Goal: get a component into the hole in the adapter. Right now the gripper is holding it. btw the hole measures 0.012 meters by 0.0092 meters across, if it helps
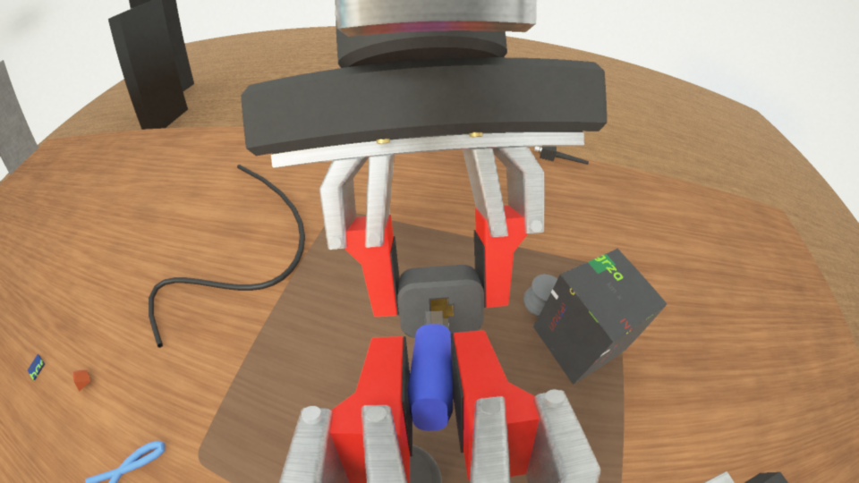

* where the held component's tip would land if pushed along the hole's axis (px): (434, 316)
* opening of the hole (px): (439, 311)
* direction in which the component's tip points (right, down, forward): [0.04, -0.26, 0.97]
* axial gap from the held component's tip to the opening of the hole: 5.3 mm

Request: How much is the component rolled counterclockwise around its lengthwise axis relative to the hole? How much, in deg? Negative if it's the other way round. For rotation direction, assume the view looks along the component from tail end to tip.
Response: 0

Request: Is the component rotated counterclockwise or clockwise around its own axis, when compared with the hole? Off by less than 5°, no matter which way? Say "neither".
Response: neither

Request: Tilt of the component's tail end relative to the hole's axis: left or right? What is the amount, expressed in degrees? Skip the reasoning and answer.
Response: 4° left

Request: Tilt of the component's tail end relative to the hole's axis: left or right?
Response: left
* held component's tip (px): (434, 323)

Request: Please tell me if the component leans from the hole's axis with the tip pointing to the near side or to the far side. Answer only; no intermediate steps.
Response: far side

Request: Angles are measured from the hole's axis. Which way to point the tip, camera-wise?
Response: Toward the camera.

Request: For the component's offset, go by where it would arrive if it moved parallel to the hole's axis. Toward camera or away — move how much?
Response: 2.3 mm toward the camera.
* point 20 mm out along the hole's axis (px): (443, 340)
